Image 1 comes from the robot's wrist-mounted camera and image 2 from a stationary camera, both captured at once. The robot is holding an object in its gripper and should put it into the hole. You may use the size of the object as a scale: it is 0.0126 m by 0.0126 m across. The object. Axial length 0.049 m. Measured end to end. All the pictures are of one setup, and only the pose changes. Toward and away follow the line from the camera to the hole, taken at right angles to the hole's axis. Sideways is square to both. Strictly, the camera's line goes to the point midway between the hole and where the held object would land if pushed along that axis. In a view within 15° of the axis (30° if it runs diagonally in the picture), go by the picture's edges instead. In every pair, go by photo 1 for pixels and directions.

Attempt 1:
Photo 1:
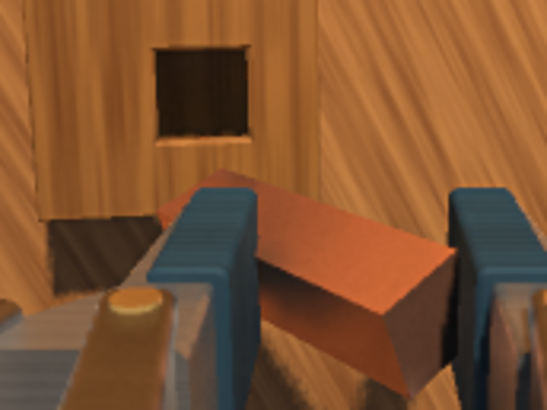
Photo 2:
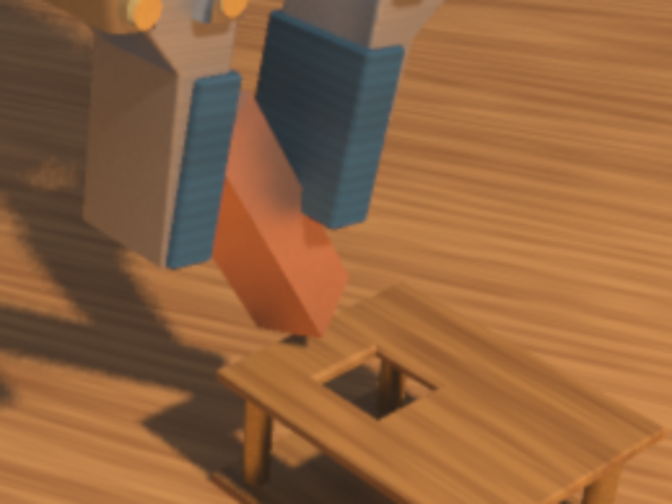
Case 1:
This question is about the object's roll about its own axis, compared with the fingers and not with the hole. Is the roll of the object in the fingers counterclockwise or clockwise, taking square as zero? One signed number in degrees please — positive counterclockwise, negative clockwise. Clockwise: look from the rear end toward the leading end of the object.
22

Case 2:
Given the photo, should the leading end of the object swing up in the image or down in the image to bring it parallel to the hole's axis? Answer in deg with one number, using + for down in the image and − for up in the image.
0

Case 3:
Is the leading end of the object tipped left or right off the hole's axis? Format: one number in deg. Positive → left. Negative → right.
31
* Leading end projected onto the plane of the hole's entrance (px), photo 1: [203, 210]
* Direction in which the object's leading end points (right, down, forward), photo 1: [-0.66, -0.15, 0.74]

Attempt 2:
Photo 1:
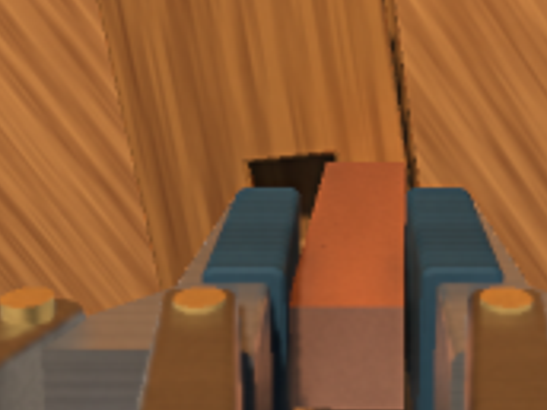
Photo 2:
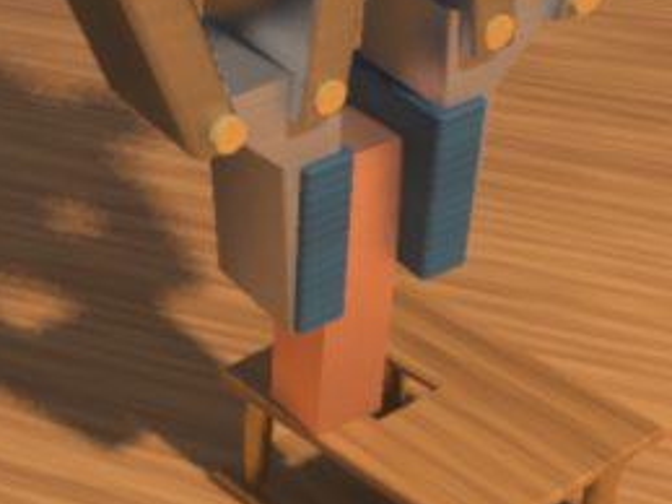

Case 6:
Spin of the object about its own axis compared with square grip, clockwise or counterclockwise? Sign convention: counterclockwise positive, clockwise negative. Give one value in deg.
1

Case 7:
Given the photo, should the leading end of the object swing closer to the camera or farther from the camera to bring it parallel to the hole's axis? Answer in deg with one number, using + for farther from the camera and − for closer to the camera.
-1

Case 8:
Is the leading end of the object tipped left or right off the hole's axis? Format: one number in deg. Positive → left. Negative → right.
2
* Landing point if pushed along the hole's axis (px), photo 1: [366, 197]
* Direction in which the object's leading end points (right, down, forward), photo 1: [0.06, -0.26, 0.96]

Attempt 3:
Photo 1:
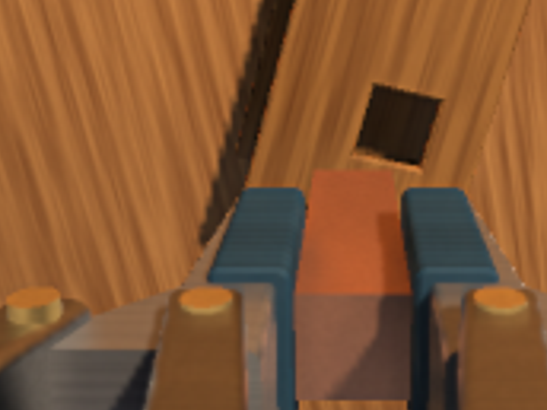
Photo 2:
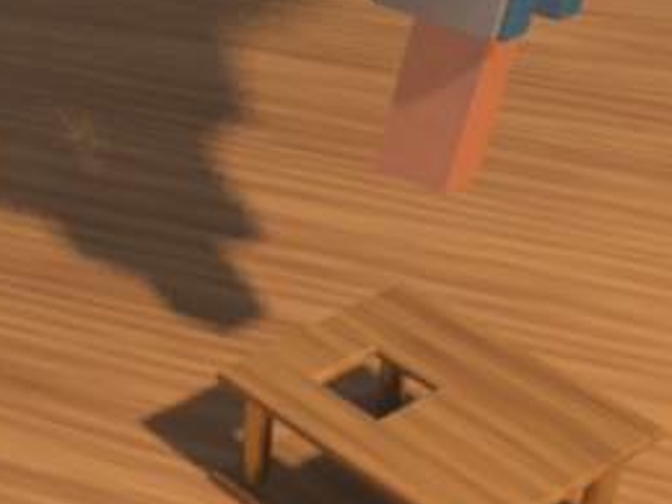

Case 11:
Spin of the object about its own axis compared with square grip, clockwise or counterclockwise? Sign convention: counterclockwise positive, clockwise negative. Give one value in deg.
0

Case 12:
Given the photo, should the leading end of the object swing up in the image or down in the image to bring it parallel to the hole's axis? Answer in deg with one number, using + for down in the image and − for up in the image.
-4

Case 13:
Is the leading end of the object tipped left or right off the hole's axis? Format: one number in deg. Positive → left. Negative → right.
-11
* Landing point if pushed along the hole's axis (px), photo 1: [321, 148]
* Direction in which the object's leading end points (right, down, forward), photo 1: [0.00, -0.21, 0.98]

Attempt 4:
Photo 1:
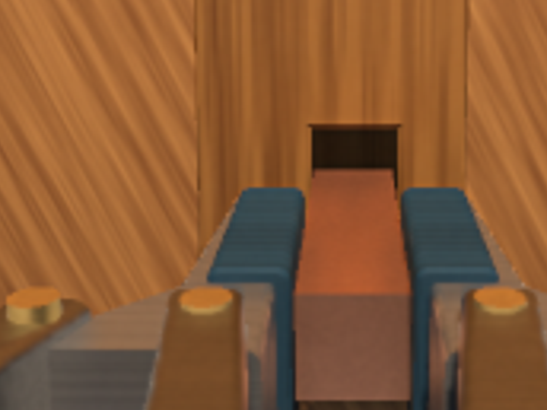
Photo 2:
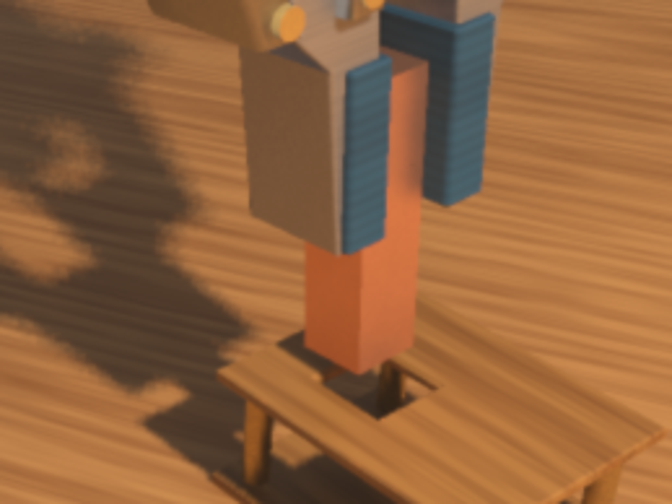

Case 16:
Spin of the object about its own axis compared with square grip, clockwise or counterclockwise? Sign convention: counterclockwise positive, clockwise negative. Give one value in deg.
0

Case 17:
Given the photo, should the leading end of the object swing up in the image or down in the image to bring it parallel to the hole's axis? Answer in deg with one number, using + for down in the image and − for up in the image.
4

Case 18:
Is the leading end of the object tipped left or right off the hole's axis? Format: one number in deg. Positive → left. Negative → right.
1
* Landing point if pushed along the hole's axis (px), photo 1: [353, 201]
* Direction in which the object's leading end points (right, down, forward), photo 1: [0.00, -0.21, 0.98]

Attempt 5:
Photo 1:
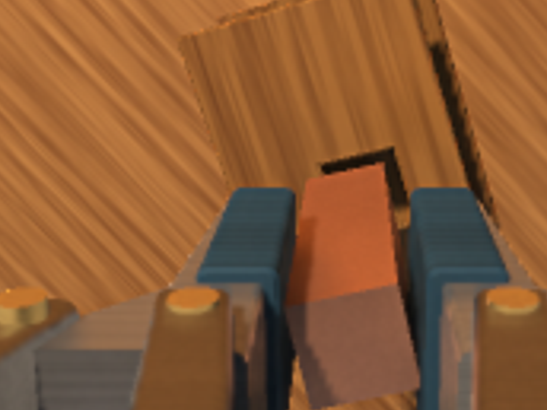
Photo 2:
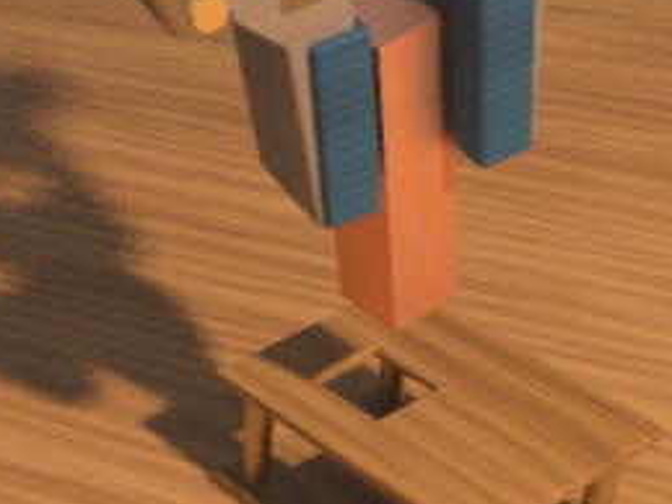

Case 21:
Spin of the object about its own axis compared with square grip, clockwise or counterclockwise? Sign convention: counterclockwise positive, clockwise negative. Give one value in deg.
13

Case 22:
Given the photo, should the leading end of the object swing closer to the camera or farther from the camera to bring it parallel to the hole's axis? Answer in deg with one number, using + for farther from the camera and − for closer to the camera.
-8

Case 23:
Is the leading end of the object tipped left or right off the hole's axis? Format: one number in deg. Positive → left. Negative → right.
9
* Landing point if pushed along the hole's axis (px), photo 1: [375, 166]
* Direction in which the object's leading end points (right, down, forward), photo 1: [0.00, -0.21, 0.98]

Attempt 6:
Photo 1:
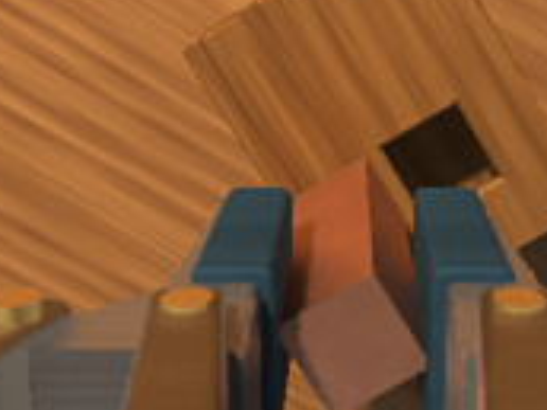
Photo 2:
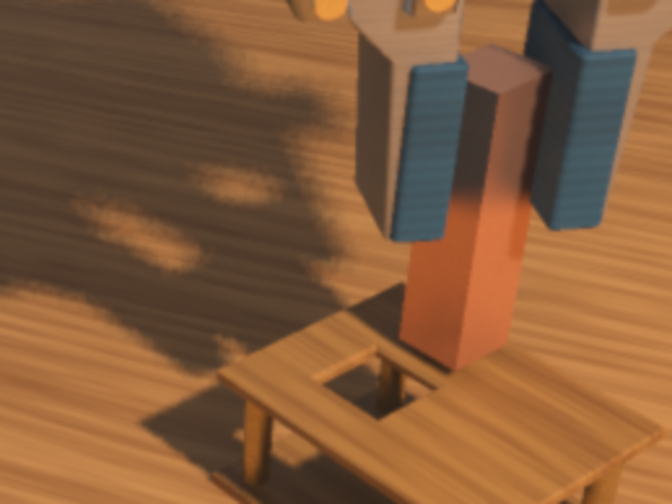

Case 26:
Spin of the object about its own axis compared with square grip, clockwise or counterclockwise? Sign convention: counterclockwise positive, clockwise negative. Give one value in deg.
31

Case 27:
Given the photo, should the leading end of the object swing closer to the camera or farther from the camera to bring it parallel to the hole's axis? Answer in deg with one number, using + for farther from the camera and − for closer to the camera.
0

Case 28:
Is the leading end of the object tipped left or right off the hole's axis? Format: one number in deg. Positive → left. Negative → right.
0
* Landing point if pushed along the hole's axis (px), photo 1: [351, 204]
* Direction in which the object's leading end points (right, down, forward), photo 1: [0.00, -0.20, 0.98]
